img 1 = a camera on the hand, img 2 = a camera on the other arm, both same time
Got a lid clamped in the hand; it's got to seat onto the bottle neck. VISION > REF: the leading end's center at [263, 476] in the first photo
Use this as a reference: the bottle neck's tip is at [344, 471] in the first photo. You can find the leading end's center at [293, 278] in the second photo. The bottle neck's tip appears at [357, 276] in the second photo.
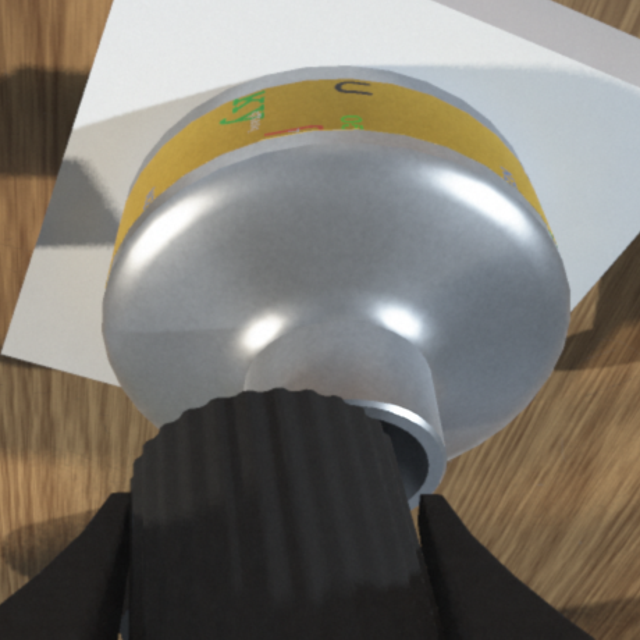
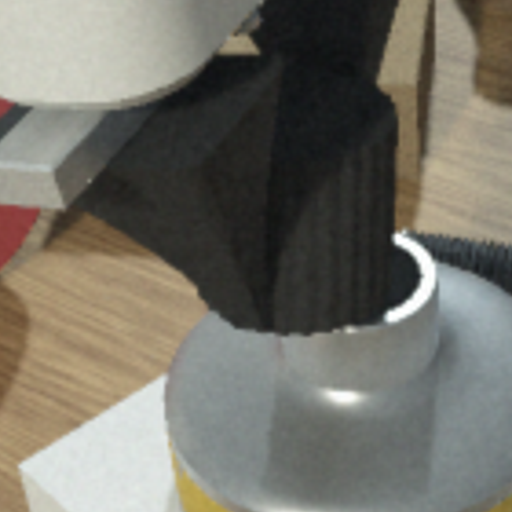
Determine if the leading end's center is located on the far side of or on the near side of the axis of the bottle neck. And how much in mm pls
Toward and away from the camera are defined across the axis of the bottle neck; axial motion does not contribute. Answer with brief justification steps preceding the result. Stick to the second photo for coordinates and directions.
The second photo: leading end at [293, 278], bottle neck at [357, 276]
The first photo: leading end at [263, 476], bottle neck at [344, 471]
Let g be the gap along the axis, d the offset away from the second photo's camera, and s the offset to the right in the second photo
s ≈ -9.8 mm
In the second photo it looks 0.1 mm out along the axis: 0.77 g + 0.63 d + 0.02 s = 0.1
In the first photo it looks -9.1 mm across the axis (right is positive): 0.93 d + 0.36 s = -9.1
Solving: g = 5.3 mm, d = -6.0 mm
Final answer: Near side, 6.0 mm
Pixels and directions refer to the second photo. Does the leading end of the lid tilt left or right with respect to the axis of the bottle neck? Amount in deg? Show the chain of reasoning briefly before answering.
Leading end at [293, 278]
20 mm back along its center line: [293, 163]
If it were straight, that would be at [284, 171]
The difference has a component of 9.1 px right
At about 6.94 px/mm, that's 9.1 / 6.94 = 1.3 mm
Its back end leans asin(1.3 / 20) = 4° that way, so its leading end points left
Final answer: Left, 4°
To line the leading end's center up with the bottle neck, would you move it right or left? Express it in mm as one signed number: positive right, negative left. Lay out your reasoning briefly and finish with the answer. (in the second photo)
Leading end at [293, 278], bottle neck at [357, 276]
Gap along the axis ≈ 5.3 mm
Pushed straight on, it lands at [295, 305]
Its miss has a component of 63.3 px left
Scale that way ≈ 6.47 px/mm
Offset = 63.3 / 6.47 = 9.8 mm
Final answer: 9.8
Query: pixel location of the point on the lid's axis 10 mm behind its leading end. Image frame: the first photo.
[274, 556]
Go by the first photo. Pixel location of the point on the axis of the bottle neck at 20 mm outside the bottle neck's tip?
[356, 630]
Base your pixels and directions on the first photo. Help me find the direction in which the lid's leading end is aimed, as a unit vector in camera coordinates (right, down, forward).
[-0.11, -0.62, 0.77]
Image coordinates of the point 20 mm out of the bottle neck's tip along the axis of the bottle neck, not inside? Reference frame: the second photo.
[351, 172]
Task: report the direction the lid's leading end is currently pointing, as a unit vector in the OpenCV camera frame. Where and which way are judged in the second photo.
[0.02, 0.89, 0.46]
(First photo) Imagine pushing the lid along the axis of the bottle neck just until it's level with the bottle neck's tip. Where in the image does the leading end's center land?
[264, 439]
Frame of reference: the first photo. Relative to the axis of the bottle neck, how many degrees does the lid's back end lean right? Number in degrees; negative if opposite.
7
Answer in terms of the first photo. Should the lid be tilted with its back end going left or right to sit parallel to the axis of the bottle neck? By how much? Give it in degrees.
Left, 7°
